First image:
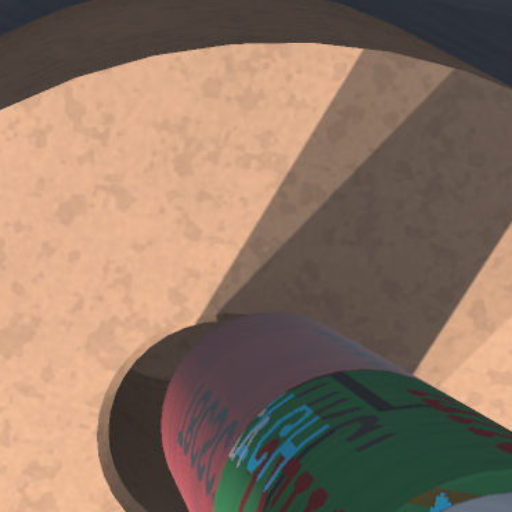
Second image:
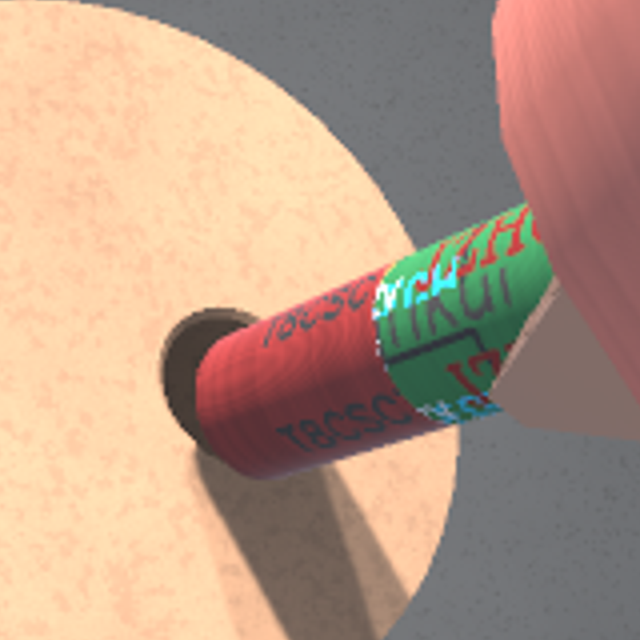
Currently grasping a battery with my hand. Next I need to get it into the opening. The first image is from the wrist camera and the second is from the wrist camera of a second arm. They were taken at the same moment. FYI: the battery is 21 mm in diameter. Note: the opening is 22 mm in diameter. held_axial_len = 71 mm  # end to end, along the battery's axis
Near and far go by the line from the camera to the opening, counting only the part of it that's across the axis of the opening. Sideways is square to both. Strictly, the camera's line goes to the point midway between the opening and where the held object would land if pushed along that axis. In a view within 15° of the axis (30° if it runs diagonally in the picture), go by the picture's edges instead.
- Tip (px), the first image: [272, 423]
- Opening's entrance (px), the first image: [222, 433]
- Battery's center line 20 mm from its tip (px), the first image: [314, 469]
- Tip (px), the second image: [255, 406]
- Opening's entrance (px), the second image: [236, 385]
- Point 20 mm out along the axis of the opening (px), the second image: [302, 330]
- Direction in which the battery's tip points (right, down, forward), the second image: [-0.44, 0.18, 0.88]
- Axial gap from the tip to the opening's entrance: 4.6 mm
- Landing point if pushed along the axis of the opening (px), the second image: [241, 417]
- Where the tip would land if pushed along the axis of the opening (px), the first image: [264, 405]
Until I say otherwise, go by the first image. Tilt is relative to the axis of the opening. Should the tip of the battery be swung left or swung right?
It should be swung right.
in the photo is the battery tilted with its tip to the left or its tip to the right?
left
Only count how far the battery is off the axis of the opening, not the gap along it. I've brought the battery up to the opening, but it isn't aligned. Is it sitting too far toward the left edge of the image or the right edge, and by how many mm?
The right edge, 4.8 mm
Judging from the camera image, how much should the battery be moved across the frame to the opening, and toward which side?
4.8 mm toward the left
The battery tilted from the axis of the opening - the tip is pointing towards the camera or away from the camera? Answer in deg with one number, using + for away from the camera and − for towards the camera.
11
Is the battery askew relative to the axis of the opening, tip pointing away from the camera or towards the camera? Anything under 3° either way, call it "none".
Away
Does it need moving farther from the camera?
Yes.
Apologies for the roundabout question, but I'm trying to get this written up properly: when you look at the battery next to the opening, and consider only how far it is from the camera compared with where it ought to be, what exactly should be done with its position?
Move it farther from the camera
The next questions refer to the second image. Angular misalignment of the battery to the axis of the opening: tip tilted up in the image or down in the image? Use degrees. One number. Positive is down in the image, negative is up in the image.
-11
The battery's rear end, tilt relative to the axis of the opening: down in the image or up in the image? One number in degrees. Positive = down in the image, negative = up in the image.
11
